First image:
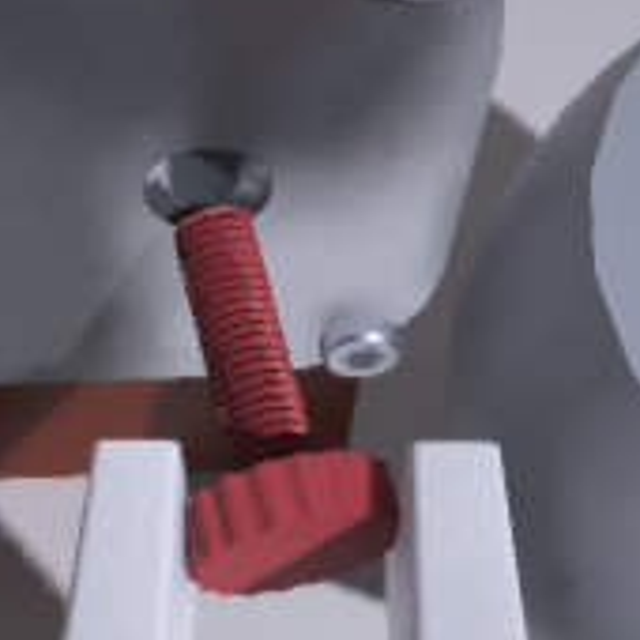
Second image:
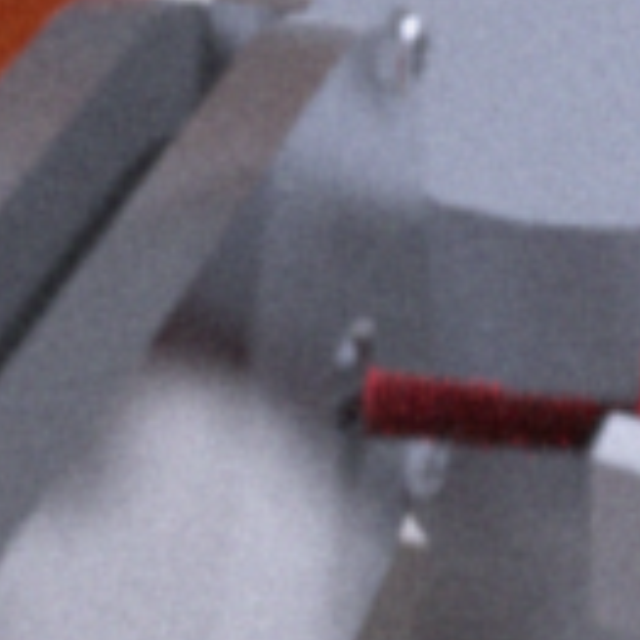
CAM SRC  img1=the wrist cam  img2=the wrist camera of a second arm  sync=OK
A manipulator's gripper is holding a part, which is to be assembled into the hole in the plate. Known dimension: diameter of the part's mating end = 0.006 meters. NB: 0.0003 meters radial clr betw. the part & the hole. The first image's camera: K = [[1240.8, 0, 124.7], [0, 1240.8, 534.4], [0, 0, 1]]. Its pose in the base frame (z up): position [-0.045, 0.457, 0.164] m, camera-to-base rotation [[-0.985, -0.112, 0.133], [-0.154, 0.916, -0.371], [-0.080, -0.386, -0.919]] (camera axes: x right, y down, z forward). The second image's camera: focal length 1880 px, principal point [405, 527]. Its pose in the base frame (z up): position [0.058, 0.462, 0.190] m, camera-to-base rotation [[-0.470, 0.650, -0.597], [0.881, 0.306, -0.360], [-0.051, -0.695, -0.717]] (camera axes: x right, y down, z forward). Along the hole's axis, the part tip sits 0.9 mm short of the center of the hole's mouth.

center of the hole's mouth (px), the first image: [207, 191]
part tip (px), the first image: [212, 228]
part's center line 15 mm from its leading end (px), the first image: [260, 411]
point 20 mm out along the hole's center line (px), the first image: [214, 444]
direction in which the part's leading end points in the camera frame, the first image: [-0.20, -0.92, 0.34]
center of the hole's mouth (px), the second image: [353, 375]
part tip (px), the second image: [368, 404]
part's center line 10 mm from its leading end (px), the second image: [492, 417]
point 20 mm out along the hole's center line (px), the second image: [600, 424]
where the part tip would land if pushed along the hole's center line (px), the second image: [357, 402]
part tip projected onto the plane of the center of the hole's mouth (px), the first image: [211, 218]
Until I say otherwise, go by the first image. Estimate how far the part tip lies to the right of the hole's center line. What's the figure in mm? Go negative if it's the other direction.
0.2
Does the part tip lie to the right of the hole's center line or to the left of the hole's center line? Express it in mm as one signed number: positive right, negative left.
0.2
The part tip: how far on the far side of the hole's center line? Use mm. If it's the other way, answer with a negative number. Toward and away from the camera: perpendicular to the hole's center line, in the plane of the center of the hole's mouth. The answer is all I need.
3.1
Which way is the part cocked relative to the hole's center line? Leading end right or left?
left
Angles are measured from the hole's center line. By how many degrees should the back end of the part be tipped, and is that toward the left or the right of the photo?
11°, toward the left.
